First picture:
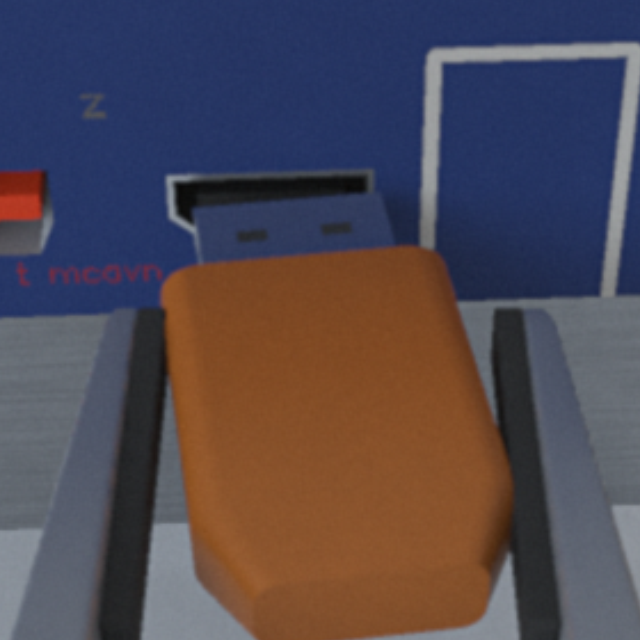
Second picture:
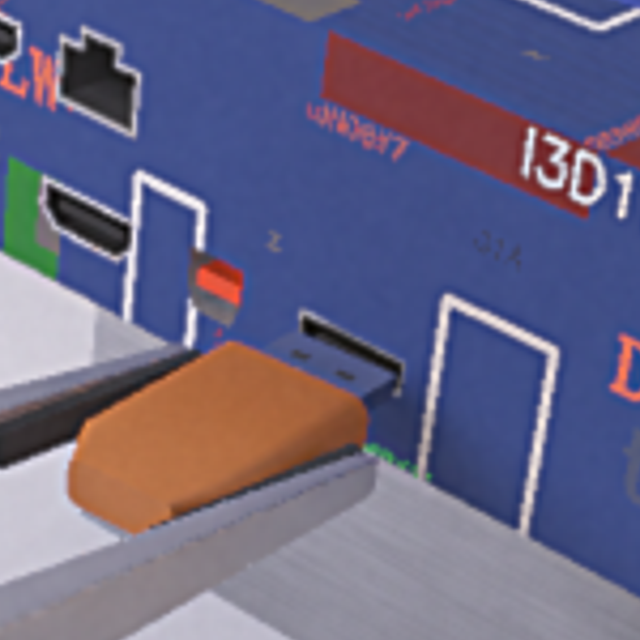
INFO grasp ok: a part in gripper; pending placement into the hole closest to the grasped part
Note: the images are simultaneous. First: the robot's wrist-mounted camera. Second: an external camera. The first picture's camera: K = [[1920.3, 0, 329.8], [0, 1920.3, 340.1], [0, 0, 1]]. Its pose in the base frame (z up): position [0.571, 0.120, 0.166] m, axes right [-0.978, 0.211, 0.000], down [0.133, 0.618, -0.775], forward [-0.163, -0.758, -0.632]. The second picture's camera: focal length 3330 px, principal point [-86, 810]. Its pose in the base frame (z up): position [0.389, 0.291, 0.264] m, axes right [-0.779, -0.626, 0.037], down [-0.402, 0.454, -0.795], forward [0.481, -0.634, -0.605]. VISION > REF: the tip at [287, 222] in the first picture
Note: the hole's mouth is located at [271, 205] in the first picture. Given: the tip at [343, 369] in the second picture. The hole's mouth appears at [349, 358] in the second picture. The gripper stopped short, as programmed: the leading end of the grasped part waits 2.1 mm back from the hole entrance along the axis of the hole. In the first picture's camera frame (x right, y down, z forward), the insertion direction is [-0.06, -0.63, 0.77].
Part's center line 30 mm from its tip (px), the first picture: [348, 501]
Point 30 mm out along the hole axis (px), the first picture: [287, 476]
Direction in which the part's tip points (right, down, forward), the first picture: [-0.15, -0.63, 0.76]
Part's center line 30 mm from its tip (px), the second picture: [173, 471]
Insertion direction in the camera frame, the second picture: [0.74, -0.39, 0.55]
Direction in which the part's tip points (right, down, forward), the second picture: [0.68, -0.44, 0.59]
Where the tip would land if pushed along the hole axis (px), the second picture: [356, 363]
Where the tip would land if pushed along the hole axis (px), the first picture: [286, 206]
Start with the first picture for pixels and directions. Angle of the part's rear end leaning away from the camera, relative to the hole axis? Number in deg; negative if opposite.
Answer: +1
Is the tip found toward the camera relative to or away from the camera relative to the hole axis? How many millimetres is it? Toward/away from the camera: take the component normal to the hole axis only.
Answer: 0 mm
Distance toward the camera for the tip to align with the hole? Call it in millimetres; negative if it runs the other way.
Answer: 0
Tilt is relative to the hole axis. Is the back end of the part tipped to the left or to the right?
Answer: right
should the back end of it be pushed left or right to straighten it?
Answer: left
